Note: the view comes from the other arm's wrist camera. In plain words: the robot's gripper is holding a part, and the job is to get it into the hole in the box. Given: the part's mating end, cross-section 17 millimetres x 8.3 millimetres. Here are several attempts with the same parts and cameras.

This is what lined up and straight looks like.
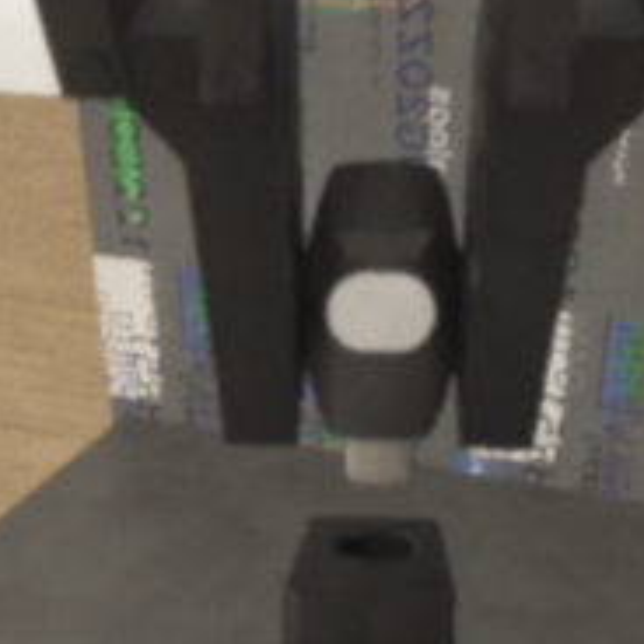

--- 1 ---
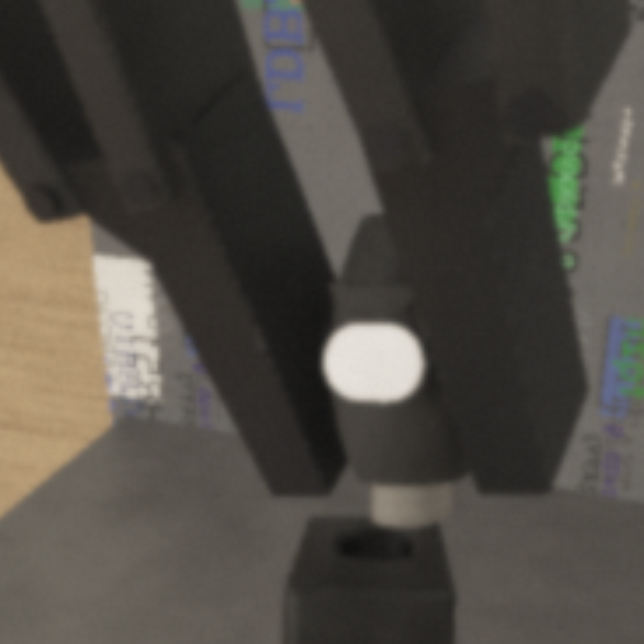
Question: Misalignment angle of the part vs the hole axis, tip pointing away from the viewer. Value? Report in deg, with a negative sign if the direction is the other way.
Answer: 0
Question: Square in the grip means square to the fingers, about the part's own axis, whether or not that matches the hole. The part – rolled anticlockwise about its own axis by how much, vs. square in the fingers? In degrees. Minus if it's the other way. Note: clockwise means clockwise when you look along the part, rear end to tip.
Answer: 7
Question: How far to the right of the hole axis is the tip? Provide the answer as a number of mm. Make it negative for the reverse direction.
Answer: 5
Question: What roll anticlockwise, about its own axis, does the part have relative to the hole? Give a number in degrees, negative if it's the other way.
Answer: -20
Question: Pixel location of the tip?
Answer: (412, 515)

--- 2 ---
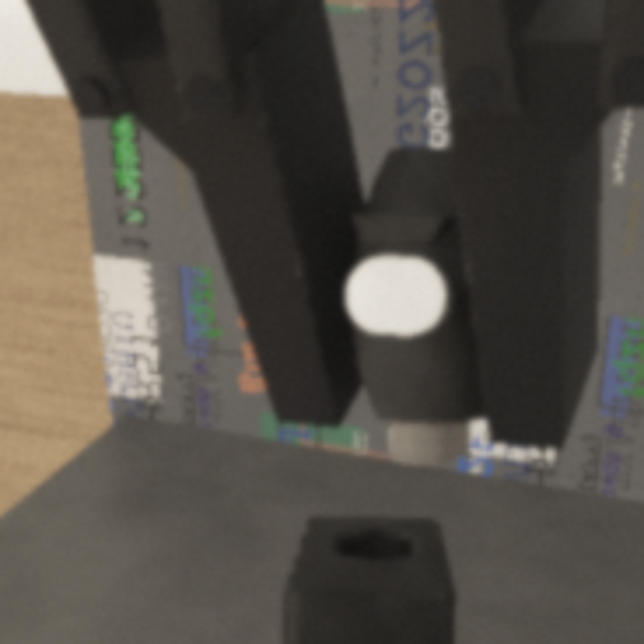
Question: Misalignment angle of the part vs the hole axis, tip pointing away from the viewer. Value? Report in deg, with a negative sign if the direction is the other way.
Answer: 1
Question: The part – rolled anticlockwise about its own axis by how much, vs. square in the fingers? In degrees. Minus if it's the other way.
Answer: 1
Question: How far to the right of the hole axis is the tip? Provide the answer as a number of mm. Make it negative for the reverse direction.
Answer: 7
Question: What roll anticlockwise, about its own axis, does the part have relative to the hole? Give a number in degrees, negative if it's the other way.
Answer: -20
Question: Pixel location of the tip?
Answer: (430, 457)

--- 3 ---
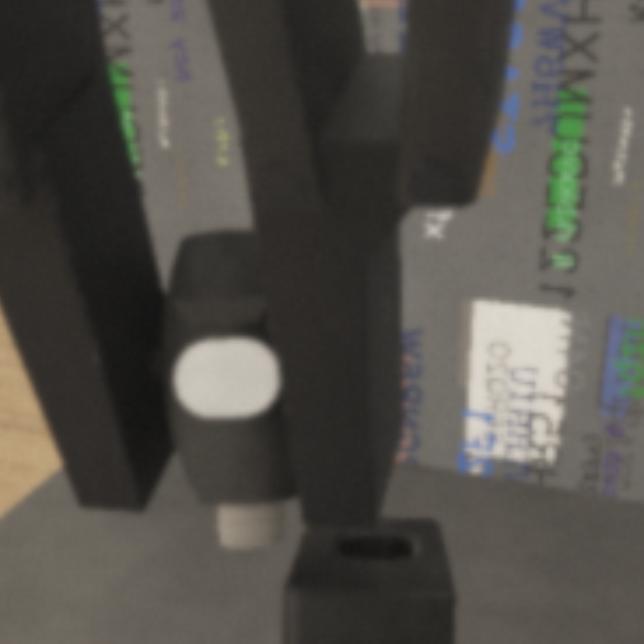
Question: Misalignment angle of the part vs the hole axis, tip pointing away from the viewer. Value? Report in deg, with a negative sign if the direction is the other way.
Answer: -4
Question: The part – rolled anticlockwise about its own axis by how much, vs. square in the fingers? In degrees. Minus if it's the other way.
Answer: 11
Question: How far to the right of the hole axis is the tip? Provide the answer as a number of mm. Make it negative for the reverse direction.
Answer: -17
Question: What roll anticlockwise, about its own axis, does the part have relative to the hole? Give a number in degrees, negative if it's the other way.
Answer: 0
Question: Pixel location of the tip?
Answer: (254, 538)

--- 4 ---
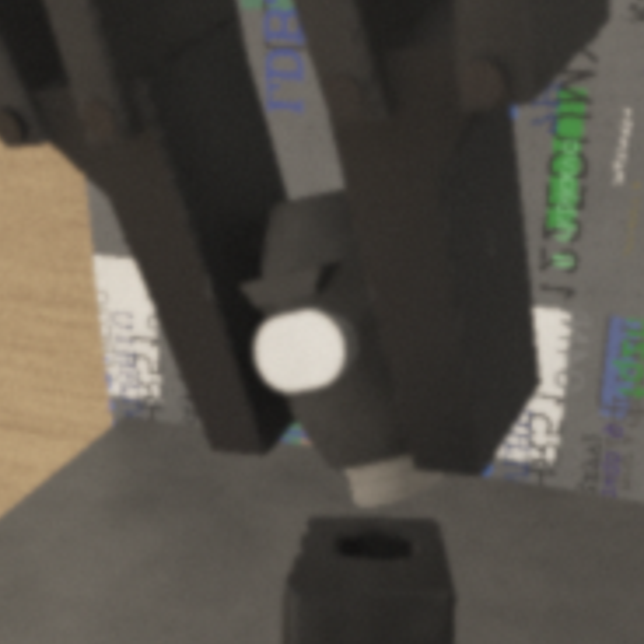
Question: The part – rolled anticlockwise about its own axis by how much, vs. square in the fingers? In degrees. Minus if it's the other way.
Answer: 1
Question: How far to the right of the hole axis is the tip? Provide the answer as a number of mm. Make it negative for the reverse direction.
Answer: 3
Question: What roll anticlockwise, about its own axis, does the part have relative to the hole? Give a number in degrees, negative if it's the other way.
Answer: -28
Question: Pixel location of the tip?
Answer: (400, 490)

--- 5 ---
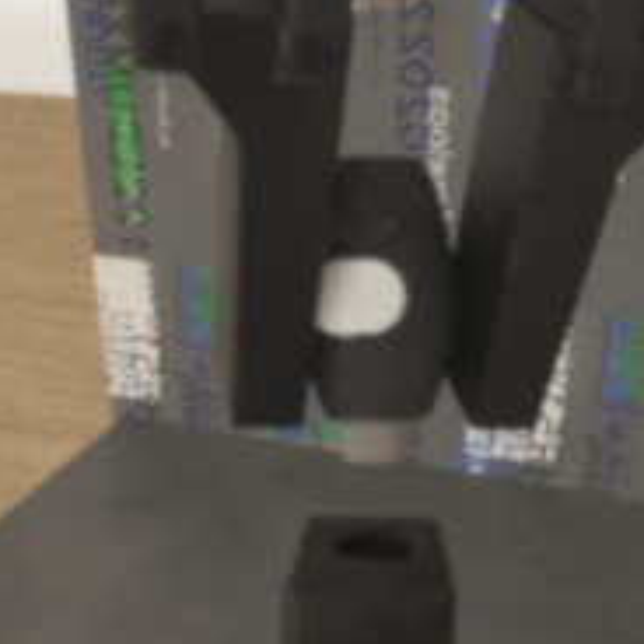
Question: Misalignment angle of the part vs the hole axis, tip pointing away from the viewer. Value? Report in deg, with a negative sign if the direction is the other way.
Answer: -2
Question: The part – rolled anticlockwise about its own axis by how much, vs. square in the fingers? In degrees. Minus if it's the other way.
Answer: -25
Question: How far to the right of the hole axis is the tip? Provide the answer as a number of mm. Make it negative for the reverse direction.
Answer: 0
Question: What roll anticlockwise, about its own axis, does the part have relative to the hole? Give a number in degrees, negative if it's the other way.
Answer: -10
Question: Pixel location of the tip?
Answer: (379, 457)

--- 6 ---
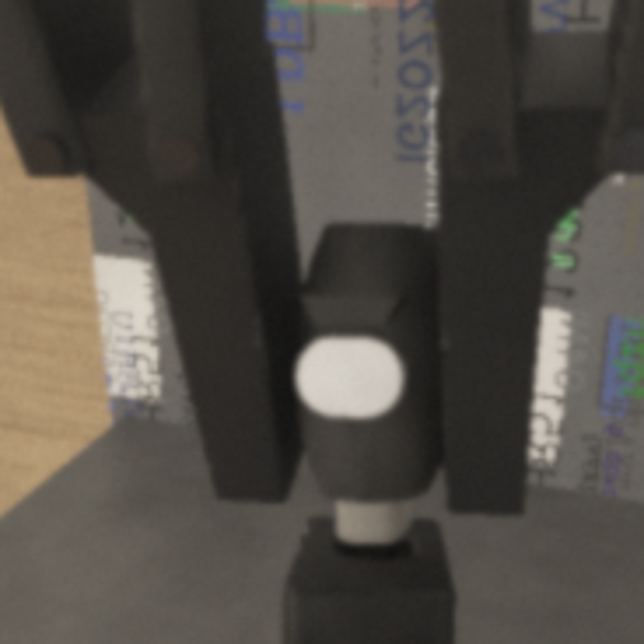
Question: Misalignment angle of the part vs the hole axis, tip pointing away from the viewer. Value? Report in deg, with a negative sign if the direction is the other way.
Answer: 1
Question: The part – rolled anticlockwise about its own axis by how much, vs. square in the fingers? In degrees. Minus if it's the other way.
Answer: -2
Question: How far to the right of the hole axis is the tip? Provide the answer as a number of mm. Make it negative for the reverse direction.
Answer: 0
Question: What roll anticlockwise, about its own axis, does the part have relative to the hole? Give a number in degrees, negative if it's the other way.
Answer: -11
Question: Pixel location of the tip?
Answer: (375, 530)

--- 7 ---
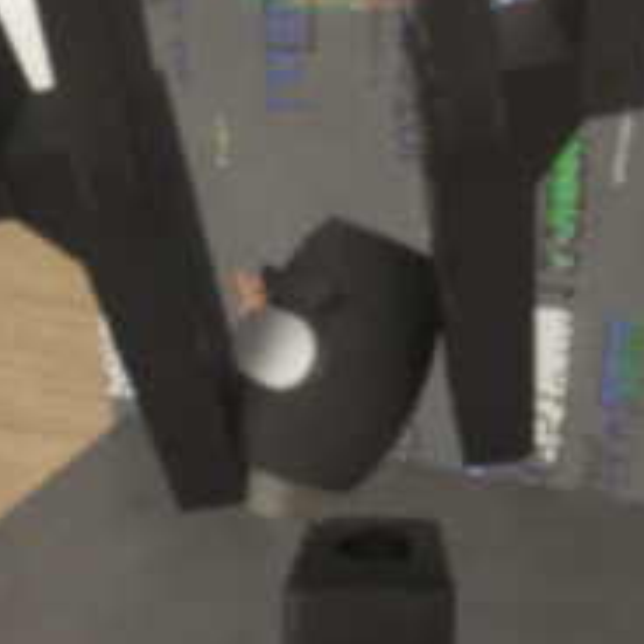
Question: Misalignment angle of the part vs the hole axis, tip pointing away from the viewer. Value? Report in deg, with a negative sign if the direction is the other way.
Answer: 0
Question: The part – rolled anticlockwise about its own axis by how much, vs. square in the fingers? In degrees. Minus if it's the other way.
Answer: -29
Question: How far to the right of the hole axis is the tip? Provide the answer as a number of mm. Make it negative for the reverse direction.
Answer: -13
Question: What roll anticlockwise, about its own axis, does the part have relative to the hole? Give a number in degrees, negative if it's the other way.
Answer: -30
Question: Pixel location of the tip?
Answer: (283, 510)
